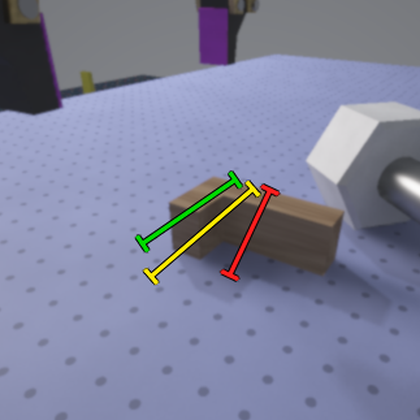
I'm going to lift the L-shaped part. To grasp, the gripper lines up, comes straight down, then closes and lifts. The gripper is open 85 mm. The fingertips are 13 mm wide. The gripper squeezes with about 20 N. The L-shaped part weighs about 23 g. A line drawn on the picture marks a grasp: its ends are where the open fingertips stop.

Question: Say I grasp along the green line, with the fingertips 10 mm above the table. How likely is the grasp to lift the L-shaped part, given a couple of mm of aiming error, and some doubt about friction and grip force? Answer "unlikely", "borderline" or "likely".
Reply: unlikely
